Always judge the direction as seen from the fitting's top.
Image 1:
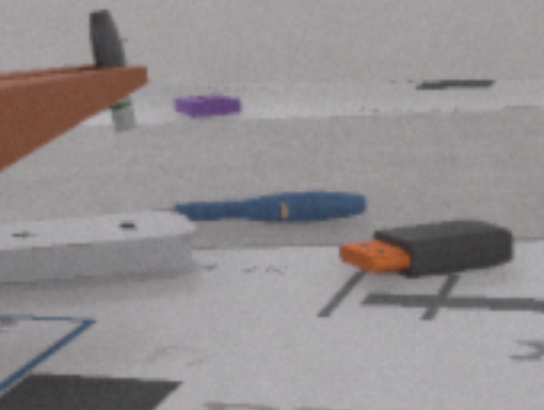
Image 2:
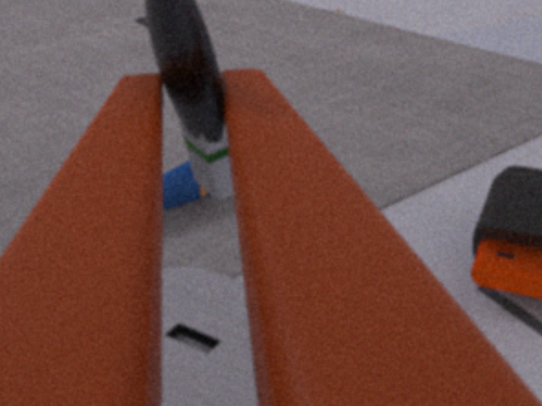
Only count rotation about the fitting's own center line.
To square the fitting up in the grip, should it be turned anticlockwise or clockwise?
Clockwise

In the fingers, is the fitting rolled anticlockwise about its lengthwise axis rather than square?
Yes
